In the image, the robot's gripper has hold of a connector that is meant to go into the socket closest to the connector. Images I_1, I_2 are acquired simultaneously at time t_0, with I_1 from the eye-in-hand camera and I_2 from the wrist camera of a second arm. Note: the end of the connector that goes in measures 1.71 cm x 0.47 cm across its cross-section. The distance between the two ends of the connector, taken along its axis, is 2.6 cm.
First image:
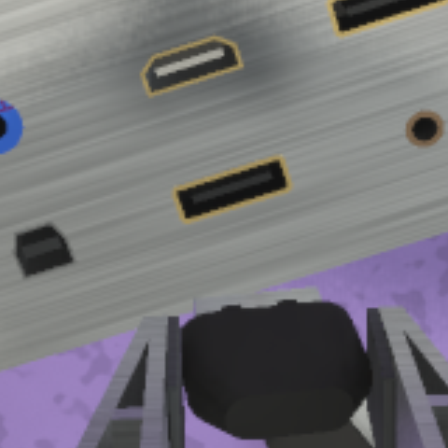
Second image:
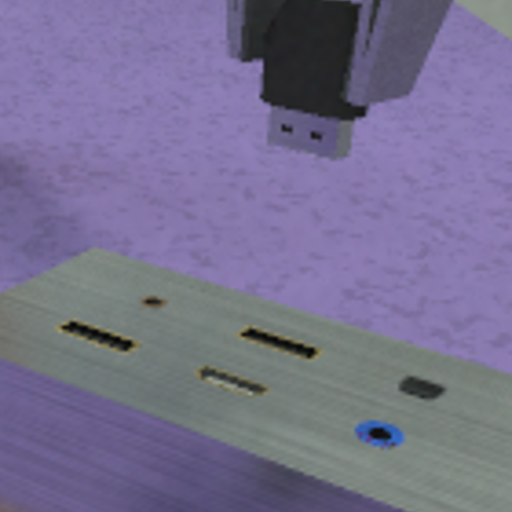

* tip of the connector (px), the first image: (255, 306)
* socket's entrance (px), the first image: (232, 189)
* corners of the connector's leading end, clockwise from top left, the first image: (192, 297), (316, 285), (316, 315), (194, 327)
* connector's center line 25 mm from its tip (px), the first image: (288, 409)
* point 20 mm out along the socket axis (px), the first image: (243, 243)
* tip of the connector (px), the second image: (307, 150)
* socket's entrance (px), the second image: (279, 343)
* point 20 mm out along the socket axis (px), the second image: (293, 256)
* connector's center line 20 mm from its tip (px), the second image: (320, 36)
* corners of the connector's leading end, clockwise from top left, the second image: (266, 143), (282, 140), (349, 157), (334, 160)
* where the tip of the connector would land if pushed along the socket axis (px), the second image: (276, 345)
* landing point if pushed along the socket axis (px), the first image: (230, 182)
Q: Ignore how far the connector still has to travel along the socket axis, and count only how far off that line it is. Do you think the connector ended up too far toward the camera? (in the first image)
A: Yes
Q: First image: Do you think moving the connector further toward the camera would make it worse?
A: Yes
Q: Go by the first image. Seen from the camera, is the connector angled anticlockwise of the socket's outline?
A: No
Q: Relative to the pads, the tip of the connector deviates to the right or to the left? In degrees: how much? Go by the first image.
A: left, 7 deg
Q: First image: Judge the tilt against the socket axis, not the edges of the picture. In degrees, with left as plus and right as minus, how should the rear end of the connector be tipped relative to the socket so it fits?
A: +3°
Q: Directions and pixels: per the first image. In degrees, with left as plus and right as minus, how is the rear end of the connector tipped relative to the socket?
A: -3°
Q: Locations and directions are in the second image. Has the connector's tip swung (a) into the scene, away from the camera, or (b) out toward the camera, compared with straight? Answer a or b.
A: b
